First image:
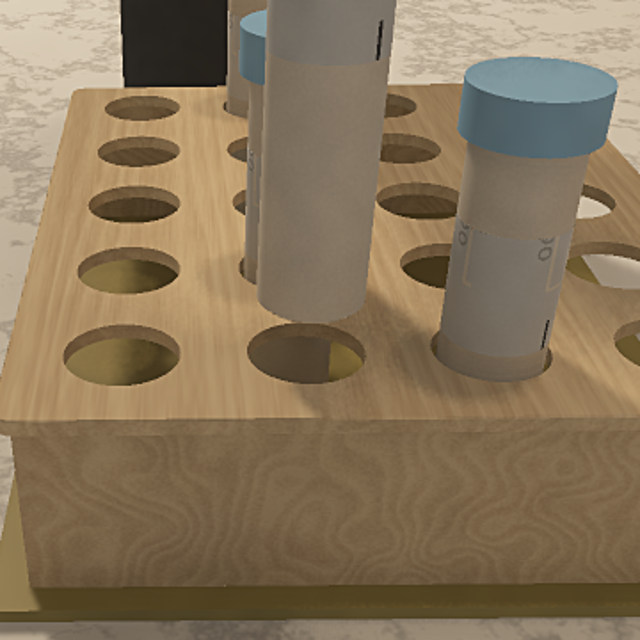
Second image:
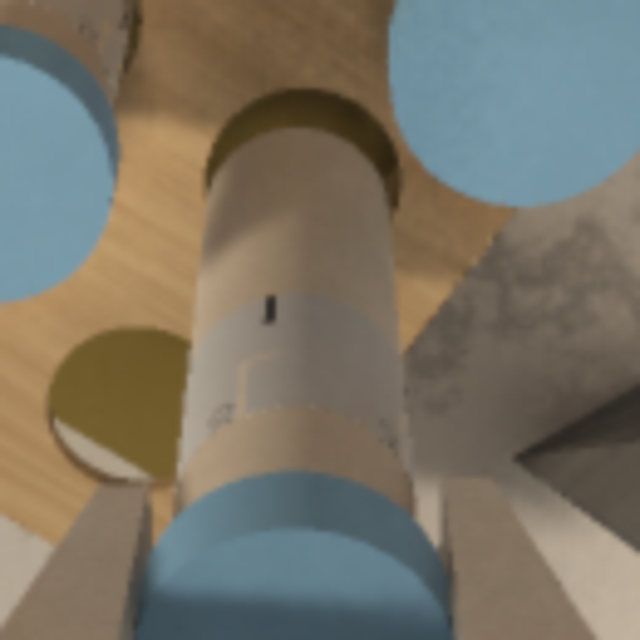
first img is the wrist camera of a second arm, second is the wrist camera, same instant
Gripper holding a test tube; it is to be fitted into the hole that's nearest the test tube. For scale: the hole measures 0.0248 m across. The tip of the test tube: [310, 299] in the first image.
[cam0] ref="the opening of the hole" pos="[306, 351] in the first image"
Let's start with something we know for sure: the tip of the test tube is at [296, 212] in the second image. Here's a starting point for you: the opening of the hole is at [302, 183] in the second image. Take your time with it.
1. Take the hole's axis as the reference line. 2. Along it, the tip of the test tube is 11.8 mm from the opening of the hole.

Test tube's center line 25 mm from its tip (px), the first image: [318, 183]
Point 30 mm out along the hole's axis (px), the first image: [314, 218]
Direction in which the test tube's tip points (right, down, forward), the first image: [0.01, 0.82, 0.58]
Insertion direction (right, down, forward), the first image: [0.01, 0.82, 0.58]
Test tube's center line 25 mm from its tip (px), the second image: [295, 294]
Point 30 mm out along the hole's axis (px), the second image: [301, 277]
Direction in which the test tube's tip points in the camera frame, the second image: [0.07, -0.50, 0.86]
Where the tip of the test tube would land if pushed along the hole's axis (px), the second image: [296, 177]
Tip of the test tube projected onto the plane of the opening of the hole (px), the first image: [306, 349]

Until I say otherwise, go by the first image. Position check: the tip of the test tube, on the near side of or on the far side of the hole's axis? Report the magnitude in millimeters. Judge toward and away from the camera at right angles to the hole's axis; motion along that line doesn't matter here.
Far side, 1.0 mm

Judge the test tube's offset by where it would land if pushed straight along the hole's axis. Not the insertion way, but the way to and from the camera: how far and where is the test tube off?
1.0 mm too far from the camera

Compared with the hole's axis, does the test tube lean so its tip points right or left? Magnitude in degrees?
0°

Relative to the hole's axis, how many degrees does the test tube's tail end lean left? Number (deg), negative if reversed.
0
